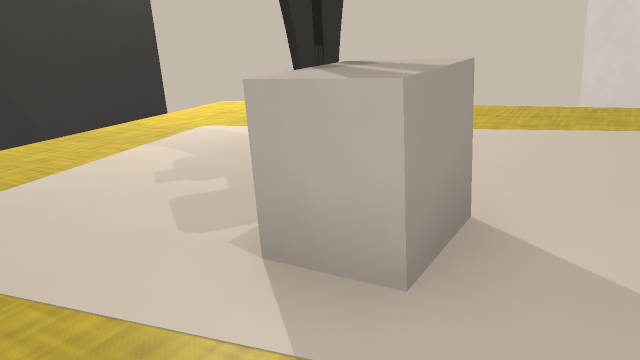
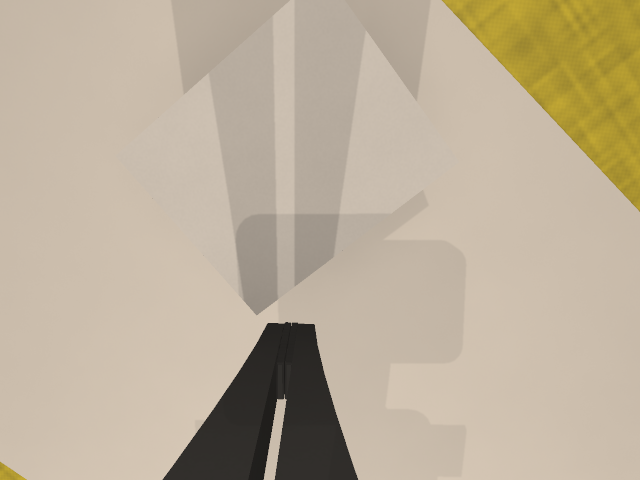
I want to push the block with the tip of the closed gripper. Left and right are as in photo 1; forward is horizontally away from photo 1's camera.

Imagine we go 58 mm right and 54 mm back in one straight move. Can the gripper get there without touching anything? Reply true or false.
false
